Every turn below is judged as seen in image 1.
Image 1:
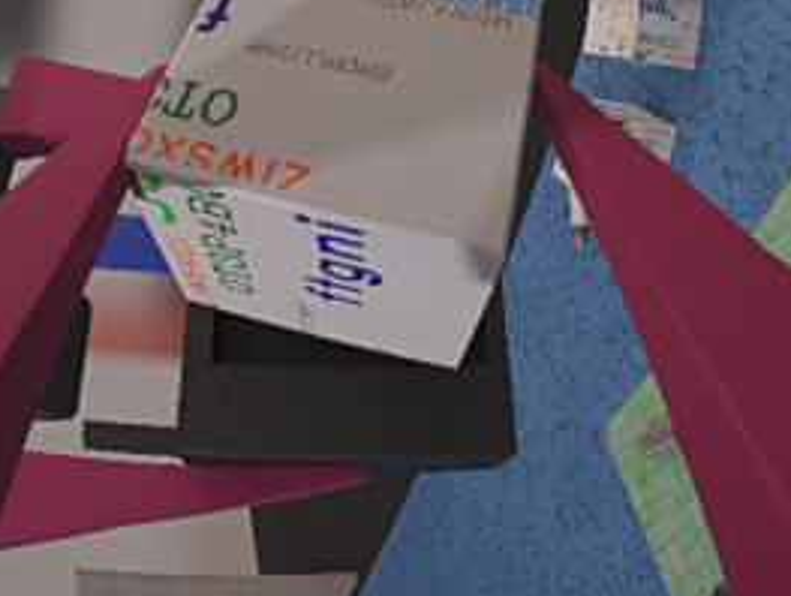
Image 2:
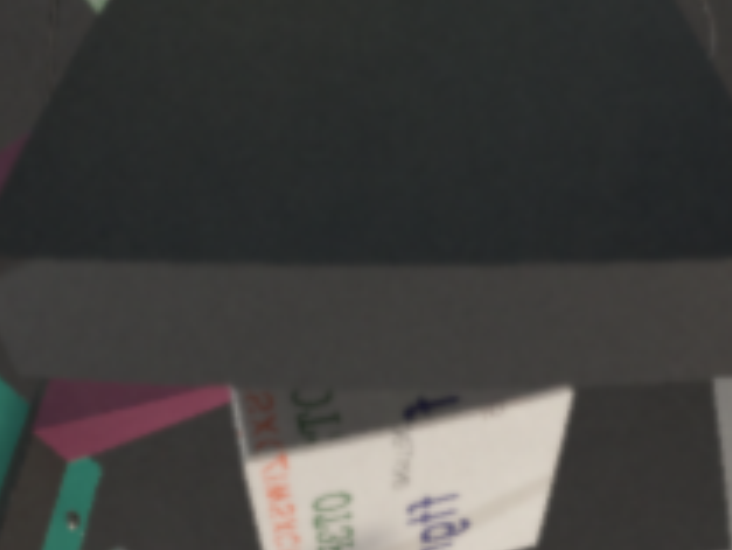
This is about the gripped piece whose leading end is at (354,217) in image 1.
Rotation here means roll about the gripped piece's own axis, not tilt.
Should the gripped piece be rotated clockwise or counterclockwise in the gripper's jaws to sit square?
counterclockwise
